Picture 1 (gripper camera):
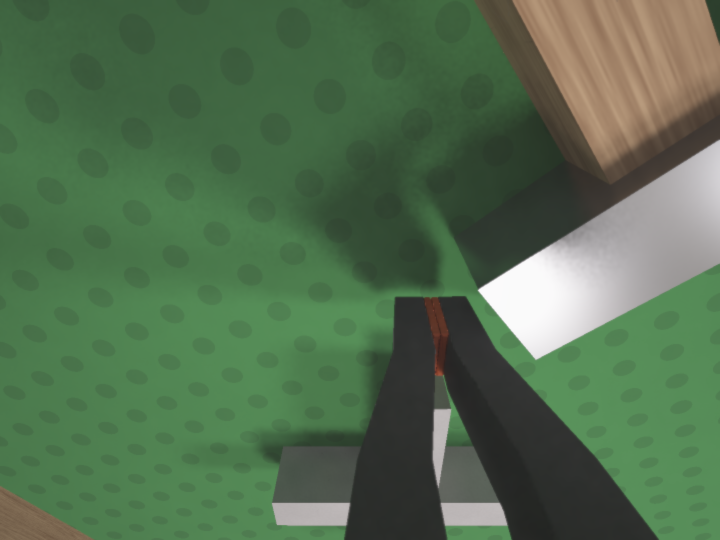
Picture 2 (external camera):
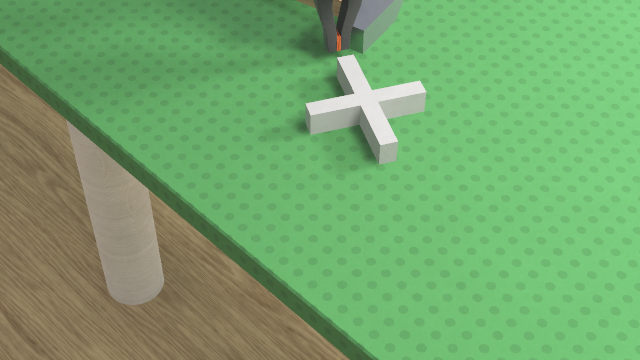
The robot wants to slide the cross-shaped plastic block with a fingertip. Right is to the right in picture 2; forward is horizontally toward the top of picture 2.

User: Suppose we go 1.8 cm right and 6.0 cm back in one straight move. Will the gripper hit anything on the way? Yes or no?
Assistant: Yes
